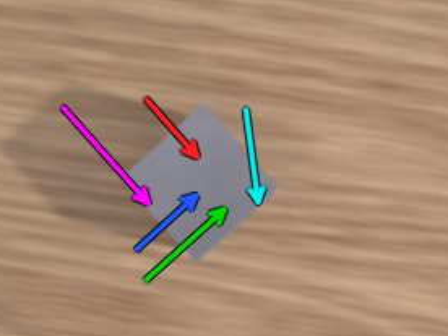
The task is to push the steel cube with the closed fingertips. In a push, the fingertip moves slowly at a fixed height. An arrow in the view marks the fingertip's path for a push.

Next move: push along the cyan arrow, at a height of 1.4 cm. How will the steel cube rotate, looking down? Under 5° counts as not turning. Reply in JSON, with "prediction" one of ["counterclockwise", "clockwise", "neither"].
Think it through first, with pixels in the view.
The push goes from (245, 109) to (258, 201).
In the view, it goes mostly down.
The center of mass is at (204, 186).
The push's line passes right of the center of mass.
Pushing down, right of the center of mass, turns it clockwise.
Answer: {"prediction": "clockwise"}
